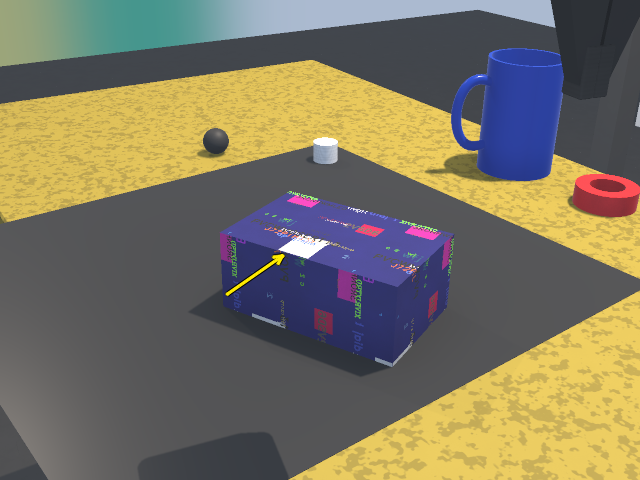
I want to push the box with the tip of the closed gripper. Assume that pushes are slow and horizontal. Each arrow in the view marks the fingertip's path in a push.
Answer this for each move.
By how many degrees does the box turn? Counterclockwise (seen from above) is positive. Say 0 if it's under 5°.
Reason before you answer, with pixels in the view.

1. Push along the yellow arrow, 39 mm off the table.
Center of mass: [336, 270]
Path: [227, 294] to [282, 255]
Looking along the push, its line passes 34 mm left of the center of mass.
Pushing on the left turns it clockwise.
Answer: -21
